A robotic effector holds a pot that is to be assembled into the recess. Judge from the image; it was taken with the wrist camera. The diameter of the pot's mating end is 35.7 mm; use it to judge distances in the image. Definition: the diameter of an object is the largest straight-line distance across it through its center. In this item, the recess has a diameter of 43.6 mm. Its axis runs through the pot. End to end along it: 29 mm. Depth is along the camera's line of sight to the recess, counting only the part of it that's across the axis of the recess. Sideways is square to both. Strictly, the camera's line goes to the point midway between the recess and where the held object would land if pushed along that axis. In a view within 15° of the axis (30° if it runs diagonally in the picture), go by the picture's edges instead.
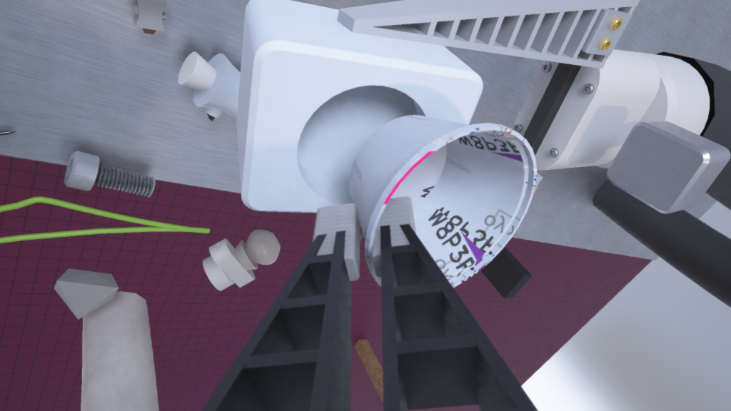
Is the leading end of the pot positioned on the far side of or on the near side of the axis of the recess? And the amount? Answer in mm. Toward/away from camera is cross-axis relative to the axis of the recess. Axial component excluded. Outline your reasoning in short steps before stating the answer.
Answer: Leading end at (400, 168), recess at (365, 150)
Gap along the axis ≈ 8.2 mm
Pushed straight in, it lands at (392, 155)
Its miss has a component of 16.9 px to the far side
Scale that way ≈ 2.54 px/mm
Offset = 16.9 / 2.54 = 6.7 mm
Answer: Far side, 6.7 mm
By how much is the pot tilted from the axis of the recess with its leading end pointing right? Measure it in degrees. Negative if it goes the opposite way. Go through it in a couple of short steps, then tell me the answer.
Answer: Leading end at (400, 168)
20 mm back along its center line: (437, 202)
If it were straight, that would be at (422, 207)
The difference has a component of 15.5 px right
At about 3.61 px/mm, that's 15.5 / 3.61 = 4.3 mm
Its tail end leans asin(4.3 / 20) = 12° that way, so its leading end points left
Answer: -12
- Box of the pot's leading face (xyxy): [349, 115, 447, 216]
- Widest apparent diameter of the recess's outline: 137 px
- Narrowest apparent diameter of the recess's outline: 114 px
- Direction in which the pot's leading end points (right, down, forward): [-0.47, -0.53, 0.71]
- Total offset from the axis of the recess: 9.5 mm
